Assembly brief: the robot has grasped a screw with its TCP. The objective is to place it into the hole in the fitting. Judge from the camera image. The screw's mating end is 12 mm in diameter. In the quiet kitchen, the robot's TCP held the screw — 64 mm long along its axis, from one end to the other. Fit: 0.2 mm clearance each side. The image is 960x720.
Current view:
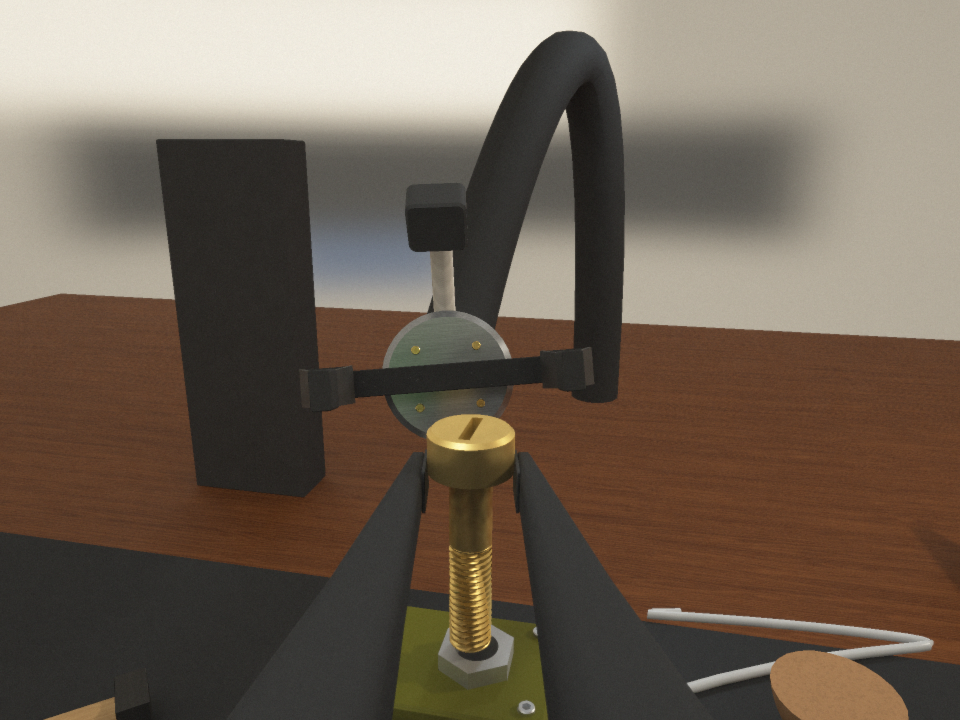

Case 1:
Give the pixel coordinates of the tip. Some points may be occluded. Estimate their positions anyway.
(470, 639)
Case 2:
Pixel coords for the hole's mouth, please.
(476, 645)
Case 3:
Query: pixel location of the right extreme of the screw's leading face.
(490, 639)
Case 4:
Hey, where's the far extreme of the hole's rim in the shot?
(476, 631)
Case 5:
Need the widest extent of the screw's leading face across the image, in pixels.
40
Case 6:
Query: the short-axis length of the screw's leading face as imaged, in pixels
27
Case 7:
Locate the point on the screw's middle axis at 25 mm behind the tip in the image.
(470, 562)
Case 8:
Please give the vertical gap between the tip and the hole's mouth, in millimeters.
2
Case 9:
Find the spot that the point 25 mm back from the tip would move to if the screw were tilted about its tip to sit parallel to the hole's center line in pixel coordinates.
(470, 562)
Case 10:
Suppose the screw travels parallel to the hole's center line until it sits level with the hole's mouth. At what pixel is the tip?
(470, 645)
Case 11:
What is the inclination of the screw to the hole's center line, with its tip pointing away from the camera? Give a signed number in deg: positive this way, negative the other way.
0
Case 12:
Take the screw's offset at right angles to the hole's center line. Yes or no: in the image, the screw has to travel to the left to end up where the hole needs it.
No
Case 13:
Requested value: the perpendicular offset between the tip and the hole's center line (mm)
2
